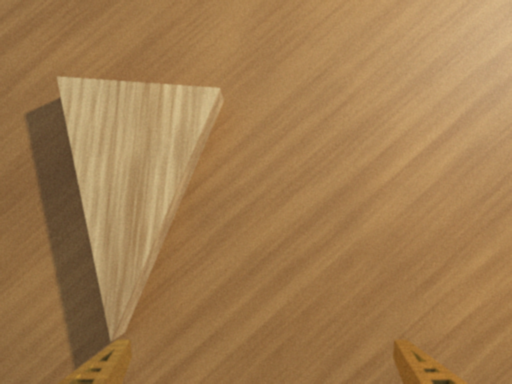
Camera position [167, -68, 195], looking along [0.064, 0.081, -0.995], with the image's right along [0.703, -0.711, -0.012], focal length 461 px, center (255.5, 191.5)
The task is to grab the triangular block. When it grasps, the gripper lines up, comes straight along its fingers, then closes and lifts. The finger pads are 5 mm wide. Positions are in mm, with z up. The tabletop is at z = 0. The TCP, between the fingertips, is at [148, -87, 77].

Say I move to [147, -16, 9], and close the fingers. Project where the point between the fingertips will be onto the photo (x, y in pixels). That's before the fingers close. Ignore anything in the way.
[137, 182]

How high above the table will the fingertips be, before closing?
9 mm

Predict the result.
It's held firmly, and lifts cleanly.
